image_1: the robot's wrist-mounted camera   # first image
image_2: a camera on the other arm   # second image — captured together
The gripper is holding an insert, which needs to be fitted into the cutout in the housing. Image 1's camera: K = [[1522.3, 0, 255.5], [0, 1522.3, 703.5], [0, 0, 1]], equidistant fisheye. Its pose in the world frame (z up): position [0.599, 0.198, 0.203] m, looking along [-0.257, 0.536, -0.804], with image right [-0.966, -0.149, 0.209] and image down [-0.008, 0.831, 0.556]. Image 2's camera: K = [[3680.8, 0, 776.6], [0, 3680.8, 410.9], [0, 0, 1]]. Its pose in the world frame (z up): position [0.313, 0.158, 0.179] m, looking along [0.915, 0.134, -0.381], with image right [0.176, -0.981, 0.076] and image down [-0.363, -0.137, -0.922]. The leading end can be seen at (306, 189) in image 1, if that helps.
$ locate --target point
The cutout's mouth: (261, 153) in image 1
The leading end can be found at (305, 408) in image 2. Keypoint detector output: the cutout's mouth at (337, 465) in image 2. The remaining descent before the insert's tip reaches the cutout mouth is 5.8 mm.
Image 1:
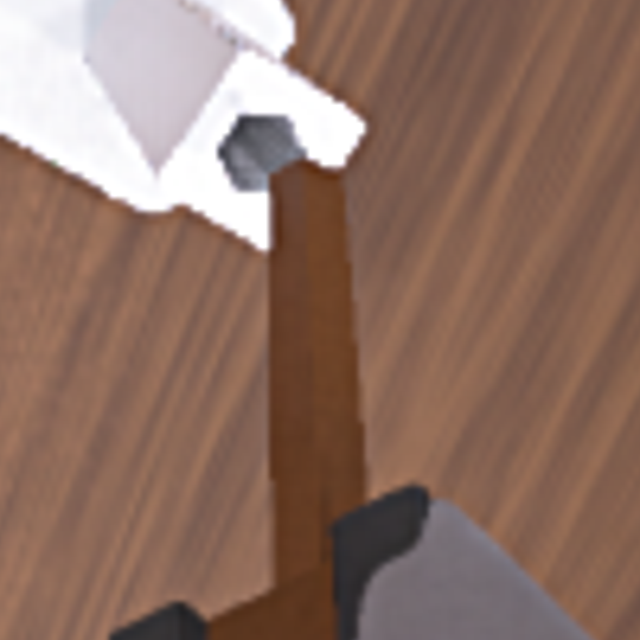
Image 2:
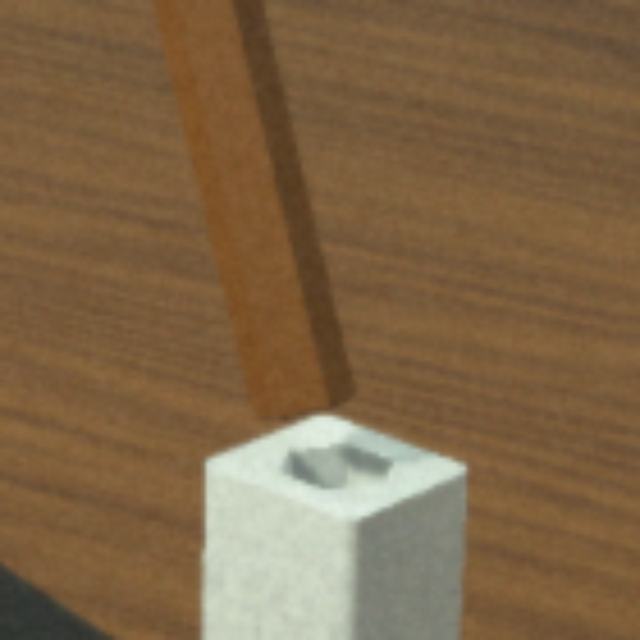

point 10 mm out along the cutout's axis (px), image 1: (286, 180)
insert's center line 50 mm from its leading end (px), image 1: (324, 587)
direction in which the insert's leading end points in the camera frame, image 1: [0.00, -0.78, 0.62]
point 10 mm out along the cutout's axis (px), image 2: (341, 344)
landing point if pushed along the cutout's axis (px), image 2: (303, 478)
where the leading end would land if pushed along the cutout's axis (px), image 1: (291, 174)

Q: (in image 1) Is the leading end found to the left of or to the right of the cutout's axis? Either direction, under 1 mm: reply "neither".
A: right

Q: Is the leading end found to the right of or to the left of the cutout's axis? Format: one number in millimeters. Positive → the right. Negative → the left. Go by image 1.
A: 2.9

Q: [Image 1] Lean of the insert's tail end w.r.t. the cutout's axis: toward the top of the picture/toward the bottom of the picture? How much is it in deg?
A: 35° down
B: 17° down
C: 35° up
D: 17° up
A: B

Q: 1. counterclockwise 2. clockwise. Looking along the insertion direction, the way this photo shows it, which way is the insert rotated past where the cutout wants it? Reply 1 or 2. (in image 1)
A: 2

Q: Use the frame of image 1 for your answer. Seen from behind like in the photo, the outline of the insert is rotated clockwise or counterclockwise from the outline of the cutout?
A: clockwise

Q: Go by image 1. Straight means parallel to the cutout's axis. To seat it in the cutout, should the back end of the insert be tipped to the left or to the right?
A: right

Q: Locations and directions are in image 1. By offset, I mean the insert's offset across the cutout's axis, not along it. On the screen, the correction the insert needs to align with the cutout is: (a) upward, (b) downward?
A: (a) upward

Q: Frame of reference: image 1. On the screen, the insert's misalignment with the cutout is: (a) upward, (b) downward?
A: (b) downward
